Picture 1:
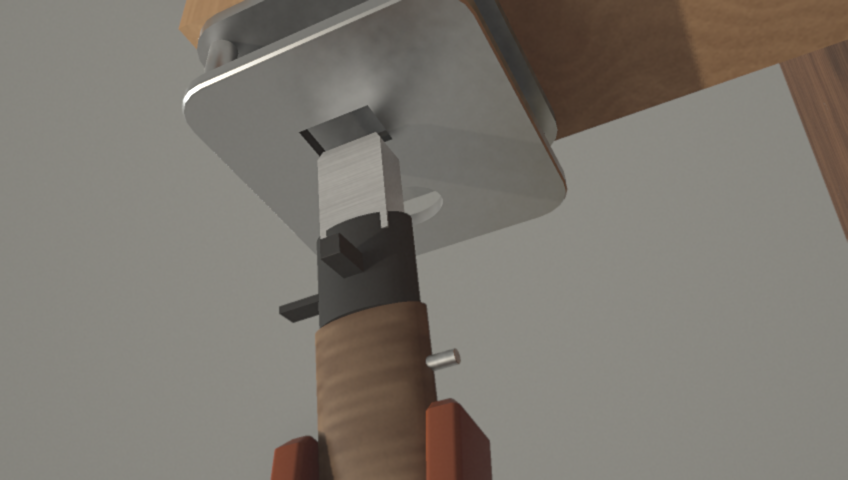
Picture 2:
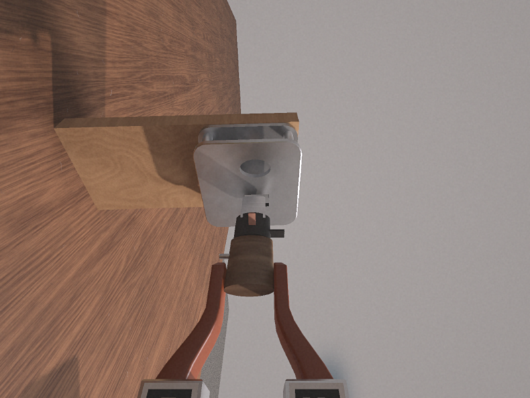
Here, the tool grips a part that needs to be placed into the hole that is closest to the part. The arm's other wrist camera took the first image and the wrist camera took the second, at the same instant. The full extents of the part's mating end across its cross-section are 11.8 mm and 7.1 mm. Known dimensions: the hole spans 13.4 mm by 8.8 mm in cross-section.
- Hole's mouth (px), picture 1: (345, 135)
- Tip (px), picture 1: (358, 152)
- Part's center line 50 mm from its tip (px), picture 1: (378, 437)
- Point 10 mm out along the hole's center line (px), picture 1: (343, 178)
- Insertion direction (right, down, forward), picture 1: [-0.02, -0.78, 0.62]
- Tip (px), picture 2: (254, 201)
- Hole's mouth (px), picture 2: (256, 200)
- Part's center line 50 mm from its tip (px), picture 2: (250, 272)
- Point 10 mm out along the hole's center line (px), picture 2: (256, 213)
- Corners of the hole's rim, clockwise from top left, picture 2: (243, 195), (268, 194), (269, 206), (244, 207)
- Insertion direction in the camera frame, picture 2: [-0.03, -0.65, 0.76]
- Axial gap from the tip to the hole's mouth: 2.6 mm
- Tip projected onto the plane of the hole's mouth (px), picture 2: (254, 197)
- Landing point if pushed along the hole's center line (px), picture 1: (358, 141)
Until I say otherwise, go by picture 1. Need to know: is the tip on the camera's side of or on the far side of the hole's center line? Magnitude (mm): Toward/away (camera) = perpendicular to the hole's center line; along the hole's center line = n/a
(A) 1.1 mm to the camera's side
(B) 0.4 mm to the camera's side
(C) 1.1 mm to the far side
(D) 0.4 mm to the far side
C
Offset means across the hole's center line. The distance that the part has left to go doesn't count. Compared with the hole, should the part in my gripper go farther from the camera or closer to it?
It should go closer to the camera.
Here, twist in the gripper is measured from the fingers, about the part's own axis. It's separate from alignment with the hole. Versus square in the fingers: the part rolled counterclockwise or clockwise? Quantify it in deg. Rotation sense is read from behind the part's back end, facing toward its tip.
0.0 degrees
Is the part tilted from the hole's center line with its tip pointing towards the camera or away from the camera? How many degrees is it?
Towards, 5.7 degrees
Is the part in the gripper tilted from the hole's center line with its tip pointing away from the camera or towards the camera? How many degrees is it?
Towards, 5.7 degrees
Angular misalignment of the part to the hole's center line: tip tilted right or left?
Left
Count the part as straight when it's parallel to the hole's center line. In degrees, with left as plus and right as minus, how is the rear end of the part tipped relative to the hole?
-5.4°
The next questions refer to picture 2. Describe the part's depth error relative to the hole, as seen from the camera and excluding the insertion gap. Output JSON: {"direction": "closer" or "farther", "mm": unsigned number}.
{"direction": "closer", "mm": 2.1}
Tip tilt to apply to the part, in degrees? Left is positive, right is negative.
+1.7°
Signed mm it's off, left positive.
1.3 mm
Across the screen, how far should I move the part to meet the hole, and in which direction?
1.3 mm to the right
